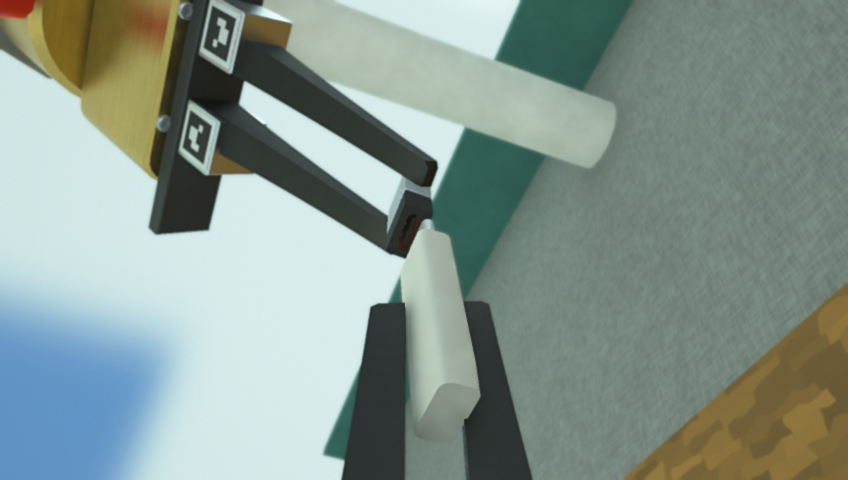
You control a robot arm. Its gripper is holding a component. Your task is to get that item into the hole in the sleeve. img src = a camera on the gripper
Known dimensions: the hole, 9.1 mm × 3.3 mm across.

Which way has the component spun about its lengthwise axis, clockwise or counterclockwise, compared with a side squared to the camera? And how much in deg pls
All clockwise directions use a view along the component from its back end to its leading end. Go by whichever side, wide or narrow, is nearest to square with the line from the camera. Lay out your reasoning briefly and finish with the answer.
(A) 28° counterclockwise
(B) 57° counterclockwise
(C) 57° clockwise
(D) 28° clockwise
Across its leading end, its midline runs from [416, 233] to [427, 237]
Square to the camera, that would run from [415, 236] to [428, 234]
So it's rolled about 28° clockwise
Answer: D
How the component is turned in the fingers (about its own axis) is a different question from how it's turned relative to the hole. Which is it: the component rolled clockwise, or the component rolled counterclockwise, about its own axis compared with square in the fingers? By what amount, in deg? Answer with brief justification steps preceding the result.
Across its leading end, its midline runs from [416, 233] to [427, 237]
Square in the fingers, that would run from [415, 235] to [428, 235]
So it's rolled about 22° clockwise
Answer: 22° clockwise
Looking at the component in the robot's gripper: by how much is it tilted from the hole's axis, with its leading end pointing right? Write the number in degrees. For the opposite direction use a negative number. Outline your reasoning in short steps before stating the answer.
Leading end at [421, 235]
30 mm back along its center line: [435, 334]
If it were straight, that would be at [425, 315]
The difference has a component of 10.0 px right
At about 6.25 px/mm, that's 10.0 / 6.25 = 1.6 mm
Its back end leans asin(1.6 / 30) = 3° that way, so its leading end points left
Answer: -3
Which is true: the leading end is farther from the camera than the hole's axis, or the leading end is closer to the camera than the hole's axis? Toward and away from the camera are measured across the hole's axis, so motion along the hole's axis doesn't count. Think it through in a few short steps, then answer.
Leading end at [421, 235], hole at [409, 232]
Gap along the axis ≈ 7.2 mm
Pushed straight in, it lands at [421, 221]
Its miss has a component of 11.4 px closer to the camera
Scale that way ≈ 4.31 px/mm
Offset = 11.4 / 4.31 = 2.6 mm
Answer: Closer
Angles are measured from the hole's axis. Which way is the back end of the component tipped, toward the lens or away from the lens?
Away from the lens
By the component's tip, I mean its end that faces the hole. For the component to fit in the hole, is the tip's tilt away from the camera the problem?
No
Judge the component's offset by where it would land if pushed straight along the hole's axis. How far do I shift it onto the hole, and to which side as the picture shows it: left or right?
2.6 mm to the left
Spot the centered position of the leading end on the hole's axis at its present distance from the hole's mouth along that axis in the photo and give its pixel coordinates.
[409, 247]
